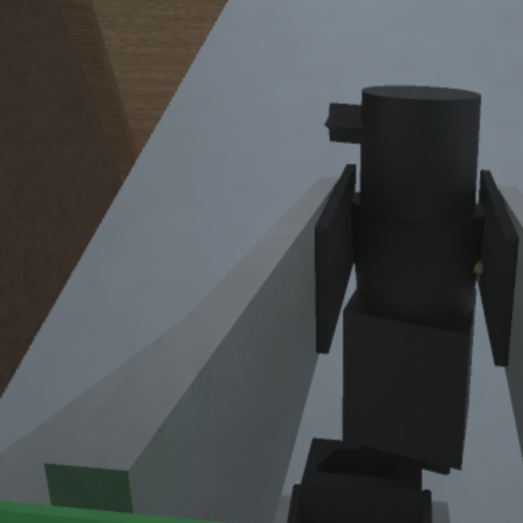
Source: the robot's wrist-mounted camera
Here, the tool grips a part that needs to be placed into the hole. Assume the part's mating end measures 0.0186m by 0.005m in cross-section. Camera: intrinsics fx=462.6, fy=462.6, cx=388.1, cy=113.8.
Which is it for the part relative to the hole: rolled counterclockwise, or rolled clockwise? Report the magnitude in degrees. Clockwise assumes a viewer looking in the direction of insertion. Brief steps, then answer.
Across its tip, its midline runs from (368, 444) to (447, 464)
Matched to the hole, that would run from (366, 450) to (448, 457)
So it's rolled about 11° clockwise
Answer: 11° clockwise

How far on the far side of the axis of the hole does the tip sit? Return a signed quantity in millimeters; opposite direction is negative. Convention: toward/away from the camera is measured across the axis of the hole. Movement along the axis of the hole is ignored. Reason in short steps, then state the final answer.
Tip at (407, 454), hole at (364, 462)
Gap along the axis ≈ 0.1 mm
Pushed straight in, it lands at (407, 454)
Its miss has a component of 9.5 px away from the camera
Scale that way ≈ 4.5 px/mm
Offset = 9.5 / 4.5 = 2.1 mm
Answer: 2.1
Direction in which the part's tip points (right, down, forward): [-0.02, 0.98, 0.20]
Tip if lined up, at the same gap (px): (364, 462)
